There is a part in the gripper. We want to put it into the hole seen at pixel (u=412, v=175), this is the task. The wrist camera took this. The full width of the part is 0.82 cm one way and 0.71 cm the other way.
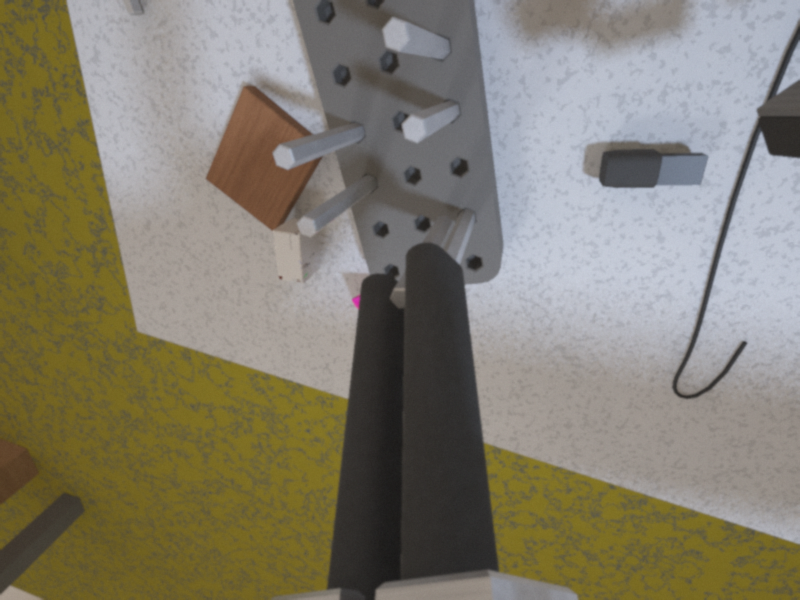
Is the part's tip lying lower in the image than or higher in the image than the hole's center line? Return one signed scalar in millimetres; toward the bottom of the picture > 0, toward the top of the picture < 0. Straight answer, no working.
19.5
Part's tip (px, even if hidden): [443, 222]
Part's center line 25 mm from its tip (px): [433, 240]
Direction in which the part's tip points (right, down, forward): [0.24, -0.47, 0.85]
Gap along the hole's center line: 7.7 mm
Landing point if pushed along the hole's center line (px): [446, 217]
